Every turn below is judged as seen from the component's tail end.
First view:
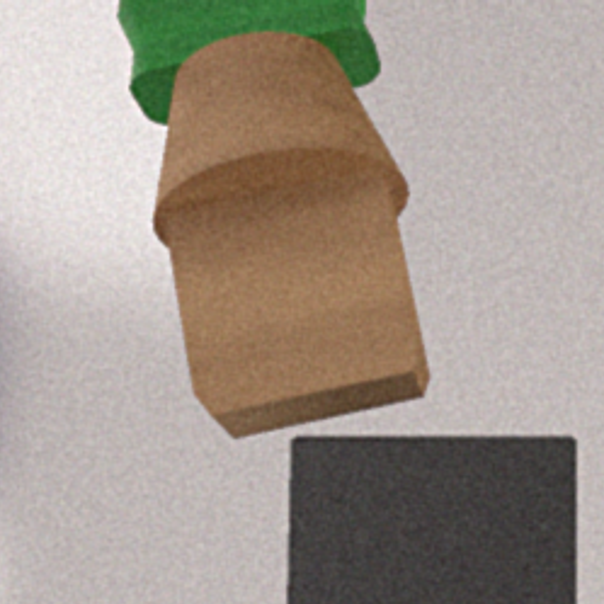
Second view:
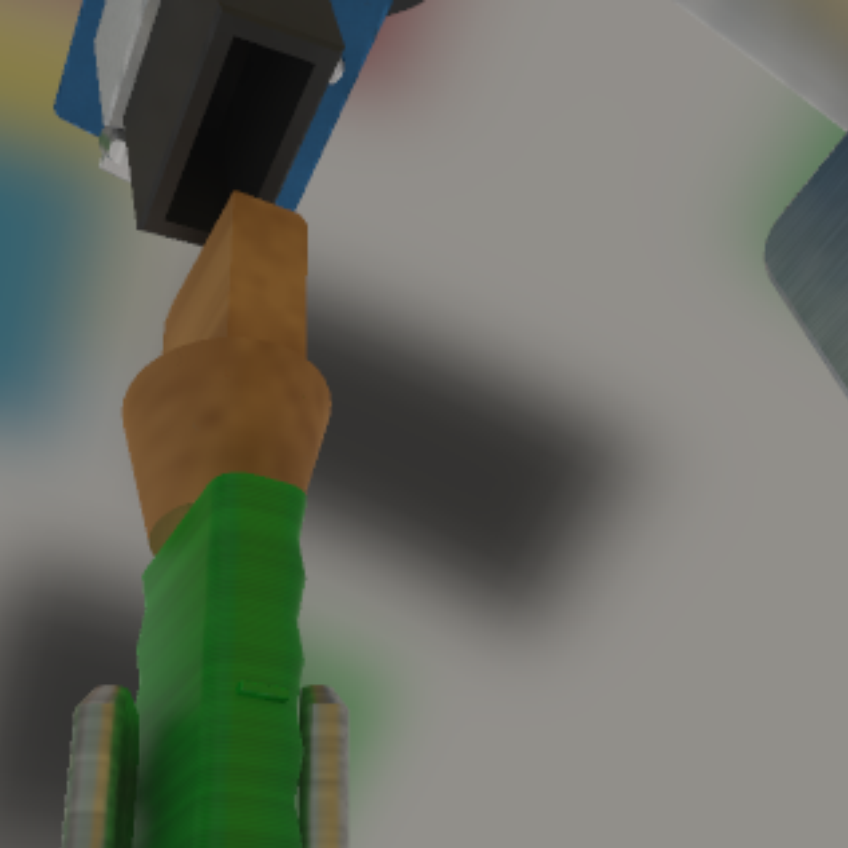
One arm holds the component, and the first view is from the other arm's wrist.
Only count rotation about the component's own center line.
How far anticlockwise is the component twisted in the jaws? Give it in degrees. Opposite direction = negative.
-26
